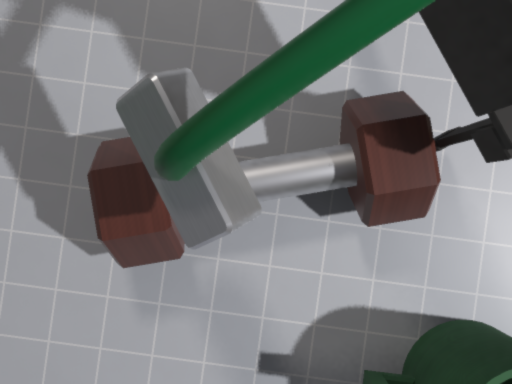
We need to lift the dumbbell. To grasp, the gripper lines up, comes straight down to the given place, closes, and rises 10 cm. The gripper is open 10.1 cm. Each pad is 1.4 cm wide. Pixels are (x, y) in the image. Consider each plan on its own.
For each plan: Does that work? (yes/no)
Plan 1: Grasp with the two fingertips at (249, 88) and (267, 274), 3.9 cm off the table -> no
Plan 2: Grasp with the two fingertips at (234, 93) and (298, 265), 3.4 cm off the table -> no
